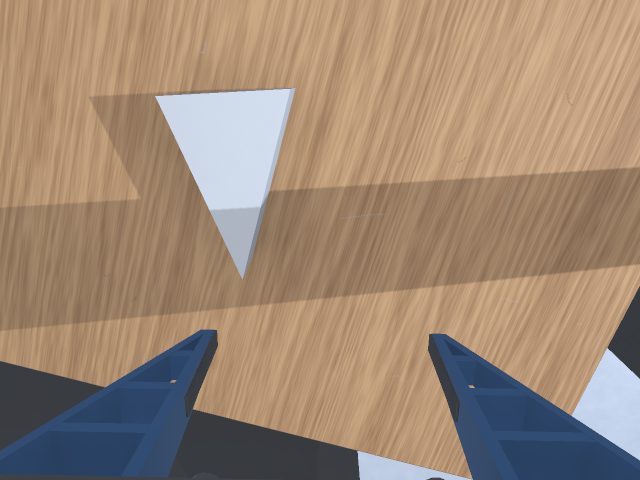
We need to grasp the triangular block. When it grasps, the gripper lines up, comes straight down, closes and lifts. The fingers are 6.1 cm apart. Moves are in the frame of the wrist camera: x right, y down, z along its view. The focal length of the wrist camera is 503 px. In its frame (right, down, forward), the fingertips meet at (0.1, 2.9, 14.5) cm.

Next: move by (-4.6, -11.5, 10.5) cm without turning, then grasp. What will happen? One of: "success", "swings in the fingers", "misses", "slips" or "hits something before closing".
misses
